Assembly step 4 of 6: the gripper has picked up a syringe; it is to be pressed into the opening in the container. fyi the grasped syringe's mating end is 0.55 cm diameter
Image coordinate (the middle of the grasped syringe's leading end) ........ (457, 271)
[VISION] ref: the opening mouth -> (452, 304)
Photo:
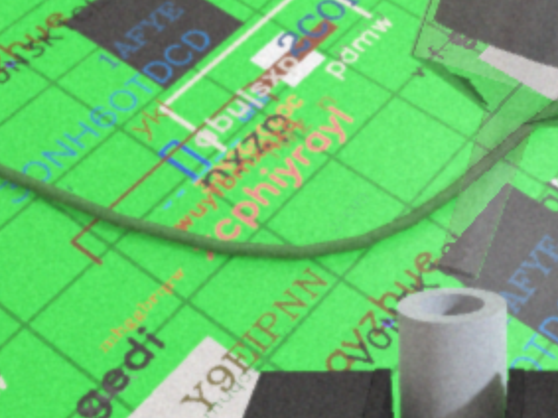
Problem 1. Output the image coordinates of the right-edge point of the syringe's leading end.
(477, 278)
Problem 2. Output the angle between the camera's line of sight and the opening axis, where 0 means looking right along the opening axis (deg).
71°
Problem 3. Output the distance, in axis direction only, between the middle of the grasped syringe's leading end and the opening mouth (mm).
6.1 mm
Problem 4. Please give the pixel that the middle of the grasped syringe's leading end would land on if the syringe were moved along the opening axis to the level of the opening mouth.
(457, 329)
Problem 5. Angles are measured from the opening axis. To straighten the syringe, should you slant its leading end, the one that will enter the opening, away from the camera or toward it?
away
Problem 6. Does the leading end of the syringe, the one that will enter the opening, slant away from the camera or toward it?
toward
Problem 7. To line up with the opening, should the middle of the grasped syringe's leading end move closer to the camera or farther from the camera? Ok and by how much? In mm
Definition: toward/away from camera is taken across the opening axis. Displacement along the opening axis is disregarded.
farther, 7.9 mm
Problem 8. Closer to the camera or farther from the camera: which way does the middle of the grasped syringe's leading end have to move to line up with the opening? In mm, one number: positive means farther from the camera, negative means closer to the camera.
7.9
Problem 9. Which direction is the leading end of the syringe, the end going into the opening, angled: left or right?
left
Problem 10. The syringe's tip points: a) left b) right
a
